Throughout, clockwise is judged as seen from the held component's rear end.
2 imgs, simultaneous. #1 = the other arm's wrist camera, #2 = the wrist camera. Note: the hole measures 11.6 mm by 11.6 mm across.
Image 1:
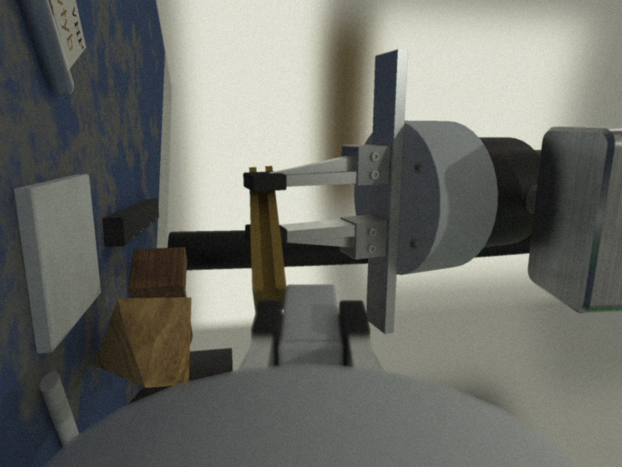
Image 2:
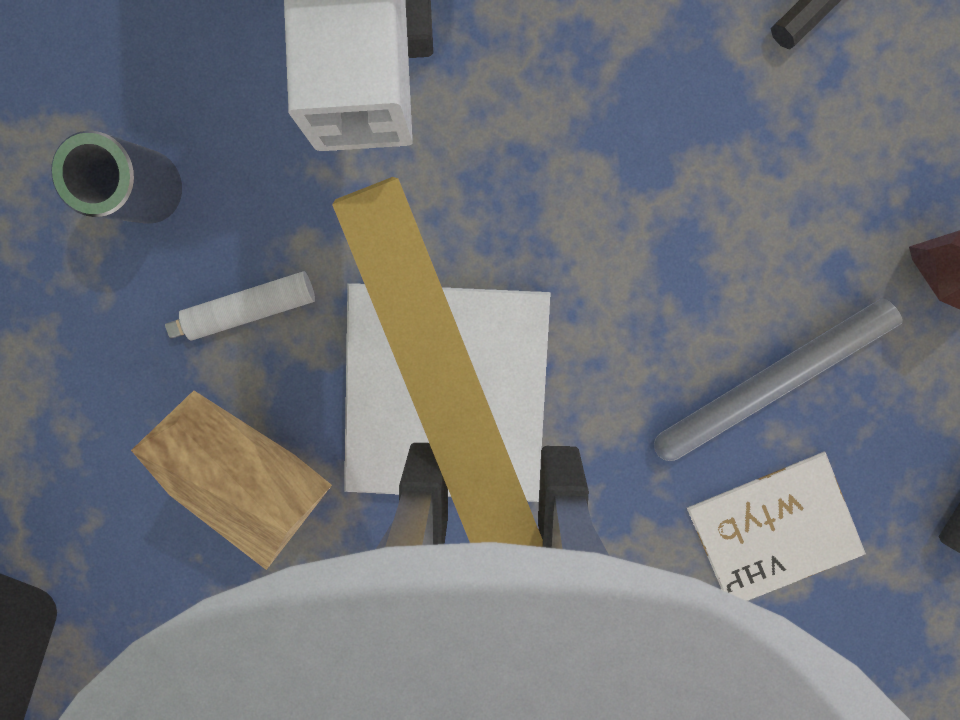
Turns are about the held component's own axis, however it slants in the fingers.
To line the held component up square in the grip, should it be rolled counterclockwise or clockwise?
counterclockwise
